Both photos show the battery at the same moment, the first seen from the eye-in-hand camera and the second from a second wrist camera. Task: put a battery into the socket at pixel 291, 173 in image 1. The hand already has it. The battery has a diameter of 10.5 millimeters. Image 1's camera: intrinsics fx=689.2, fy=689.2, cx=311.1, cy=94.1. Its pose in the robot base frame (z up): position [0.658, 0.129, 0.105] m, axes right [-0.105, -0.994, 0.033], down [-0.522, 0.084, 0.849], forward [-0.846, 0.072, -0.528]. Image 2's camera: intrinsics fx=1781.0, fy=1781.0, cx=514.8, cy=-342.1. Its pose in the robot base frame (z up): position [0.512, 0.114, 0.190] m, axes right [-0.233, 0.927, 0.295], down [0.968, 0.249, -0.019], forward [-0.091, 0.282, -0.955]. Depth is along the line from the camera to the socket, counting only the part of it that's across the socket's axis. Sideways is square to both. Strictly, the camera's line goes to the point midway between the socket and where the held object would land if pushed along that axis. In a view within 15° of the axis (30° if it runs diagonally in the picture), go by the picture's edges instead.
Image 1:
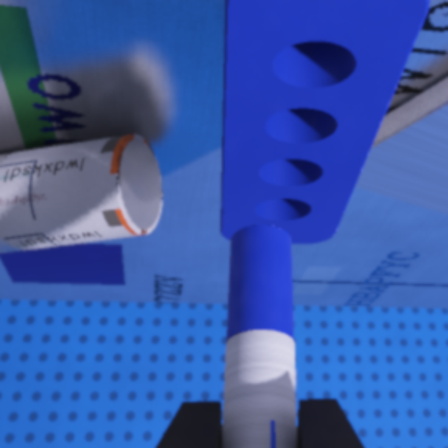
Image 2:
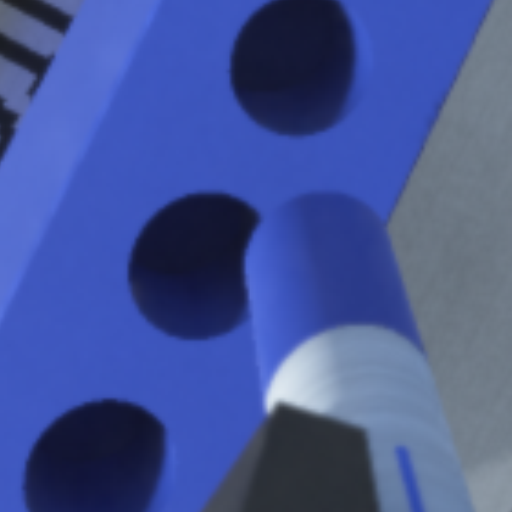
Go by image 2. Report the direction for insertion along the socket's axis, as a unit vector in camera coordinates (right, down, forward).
[-0.30, 0.02, 0.96]
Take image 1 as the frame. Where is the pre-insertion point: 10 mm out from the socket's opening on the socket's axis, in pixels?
(292, 227)
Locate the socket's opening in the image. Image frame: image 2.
(203, 265)
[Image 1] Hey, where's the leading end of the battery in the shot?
(261, 239)
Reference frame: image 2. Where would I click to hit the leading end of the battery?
(318, 257)
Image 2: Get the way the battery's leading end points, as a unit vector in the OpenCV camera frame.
[-0.22, -0.16, 0.96]
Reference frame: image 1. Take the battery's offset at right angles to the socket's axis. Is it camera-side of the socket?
No.
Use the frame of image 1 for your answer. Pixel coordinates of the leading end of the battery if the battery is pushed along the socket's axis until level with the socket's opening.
(261, 186)
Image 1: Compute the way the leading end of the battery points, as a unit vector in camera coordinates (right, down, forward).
[-0.04, -0.73, 0.68]
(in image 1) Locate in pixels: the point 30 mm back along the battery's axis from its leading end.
(259, 422)
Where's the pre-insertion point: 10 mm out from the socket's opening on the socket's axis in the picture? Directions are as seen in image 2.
(221, 309)
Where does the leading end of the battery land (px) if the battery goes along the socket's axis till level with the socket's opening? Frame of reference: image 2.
(293, 218)
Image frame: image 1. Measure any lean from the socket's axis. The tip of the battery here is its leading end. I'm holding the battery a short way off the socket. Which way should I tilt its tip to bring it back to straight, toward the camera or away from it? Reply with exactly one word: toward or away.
toward
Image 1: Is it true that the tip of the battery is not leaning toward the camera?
Yes
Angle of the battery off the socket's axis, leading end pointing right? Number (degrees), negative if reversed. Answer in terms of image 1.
0
